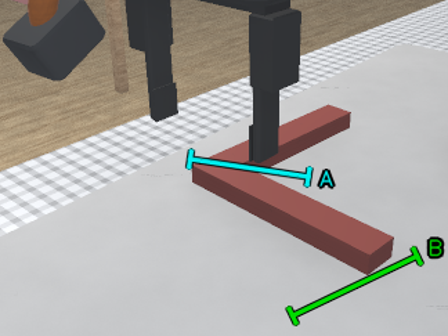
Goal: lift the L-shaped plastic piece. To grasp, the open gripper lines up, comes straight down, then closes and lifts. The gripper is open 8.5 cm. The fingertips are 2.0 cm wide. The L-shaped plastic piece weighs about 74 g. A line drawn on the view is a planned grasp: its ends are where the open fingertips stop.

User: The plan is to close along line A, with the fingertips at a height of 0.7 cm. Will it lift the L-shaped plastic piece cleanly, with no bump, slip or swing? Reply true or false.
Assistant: true
